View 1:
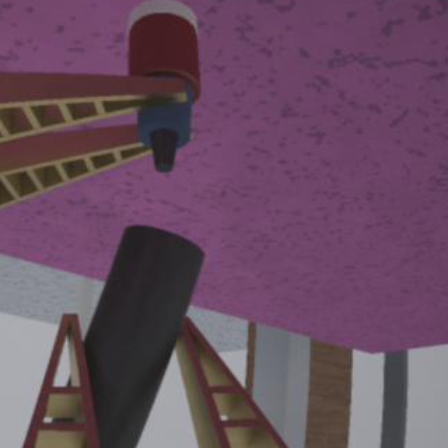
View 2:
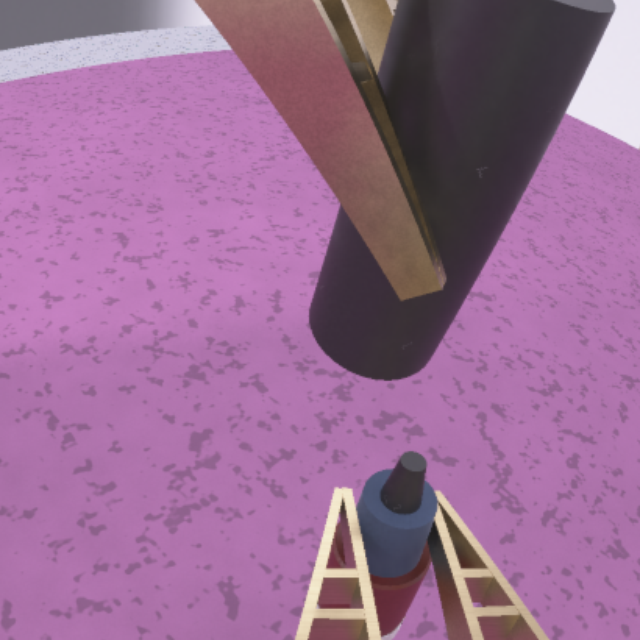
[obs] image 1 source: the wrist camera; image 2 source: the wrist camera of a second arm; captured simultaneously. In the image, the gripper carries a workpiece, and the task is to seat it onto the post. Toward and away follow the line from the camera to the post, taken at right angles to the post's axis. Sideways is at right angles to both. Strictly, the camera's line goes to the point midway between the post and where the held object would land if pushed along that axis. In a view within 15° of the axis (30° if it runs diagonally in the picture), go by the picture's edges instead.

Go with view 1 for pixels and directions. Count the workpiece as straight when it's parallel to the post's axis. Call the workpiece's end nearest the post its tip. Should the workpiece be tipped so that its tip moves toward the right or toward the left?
Its tip should move toward the left.
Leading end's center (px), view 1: (164, 242)
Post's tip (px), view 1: (163, 168)
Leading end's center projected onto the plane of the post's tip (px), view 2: (345, 449)
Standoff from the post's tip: 25.1 mm
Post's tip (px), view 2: (413, 461)
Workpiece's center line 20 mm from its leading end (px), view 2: (416, 224)
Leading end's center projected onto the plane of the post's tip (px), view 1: (167, 143)
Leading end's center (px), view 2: (372, 326)
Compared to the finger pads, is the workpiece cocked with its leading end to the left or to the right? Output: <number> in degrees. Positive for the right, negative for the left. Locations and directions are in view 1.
20
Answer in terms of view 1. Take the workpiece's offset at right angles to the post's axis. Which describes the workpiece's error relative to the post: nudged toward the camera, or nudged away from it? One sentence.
It's nudged toward the camera.
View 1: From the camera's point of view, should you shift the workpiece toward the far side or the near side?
The far side
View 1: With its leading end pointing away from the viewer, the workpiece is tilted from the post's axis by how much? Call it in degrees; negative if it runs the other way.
-6
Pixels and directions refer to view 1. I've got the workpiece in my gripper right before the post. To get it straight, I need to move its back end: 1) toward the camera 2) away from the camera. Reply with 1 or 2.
1
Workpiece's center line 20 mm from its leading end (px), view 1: (134, 330)
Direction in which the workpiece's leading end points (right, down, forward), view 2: [-0.08, 0.48, 0.87]
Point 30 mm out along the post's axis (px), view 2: (461, 312)
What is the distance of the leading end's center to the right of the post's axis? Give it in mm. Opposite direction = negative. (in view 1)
0.8
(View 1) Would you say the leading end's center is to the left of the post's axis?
No
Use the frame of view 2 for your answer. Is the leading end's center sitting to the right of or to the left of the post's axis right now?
Left
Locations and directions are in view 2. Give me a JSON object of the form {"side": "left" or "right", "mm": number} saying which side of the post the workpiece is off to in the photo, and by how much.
{"side": "left", "mm": 11.6}
